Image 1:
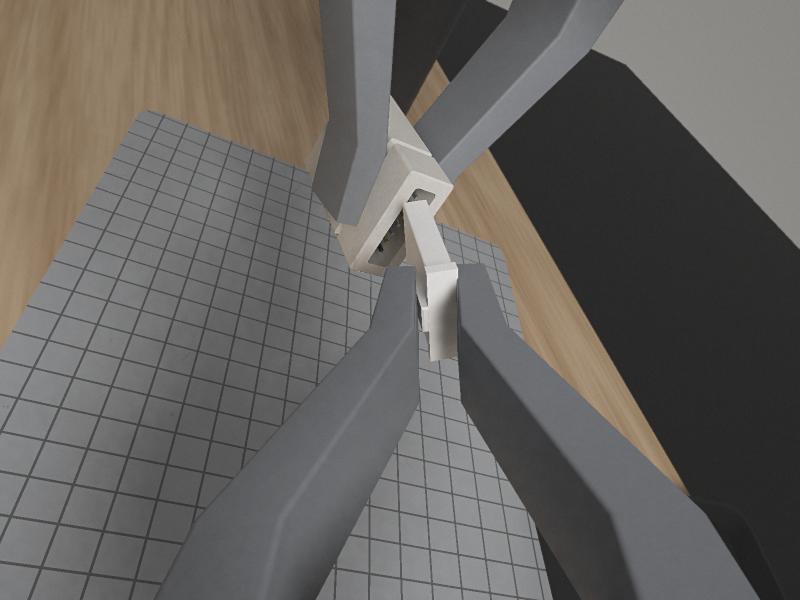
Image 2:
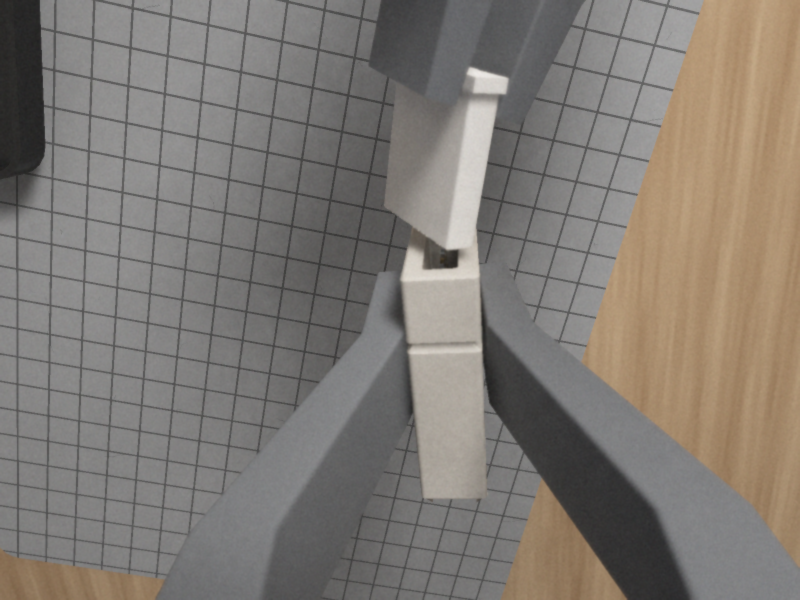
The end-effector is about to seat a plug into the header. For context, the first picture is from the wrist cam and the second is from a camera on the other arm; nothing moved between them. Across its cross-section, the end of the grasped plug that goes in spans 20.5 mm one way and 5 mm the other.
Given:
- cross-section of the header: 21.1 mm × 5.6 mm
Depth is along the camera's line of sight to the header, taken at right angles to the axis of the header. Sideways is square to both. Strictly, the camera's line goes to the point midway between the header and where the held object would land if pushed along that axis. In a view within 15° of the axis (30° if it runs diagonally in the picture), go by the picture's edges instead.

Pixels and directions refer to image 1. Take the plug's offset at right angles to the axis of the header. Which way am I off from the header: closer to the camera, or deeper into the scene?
Deeper into the scene.

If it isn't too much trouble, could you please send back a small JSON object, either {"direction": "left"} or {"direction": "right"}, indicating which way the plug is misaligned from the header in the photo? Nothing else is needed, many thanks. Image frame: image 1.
{"direction": "right"}

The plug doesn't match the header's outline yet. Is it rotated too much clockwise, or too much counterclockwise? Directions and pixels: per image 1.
It's rotated too much counterclockwise.

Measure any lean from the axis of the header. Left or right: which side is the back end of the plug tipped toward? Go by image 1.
Left

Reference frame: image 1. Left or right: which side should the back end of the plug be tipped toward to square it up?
Right

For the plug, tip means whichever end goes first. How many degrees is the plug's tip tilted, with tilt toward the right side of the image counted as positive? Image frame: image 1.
6°

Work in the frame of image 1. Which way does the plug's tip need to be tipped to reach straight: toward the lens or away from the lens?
Toward the lens, by 10°.
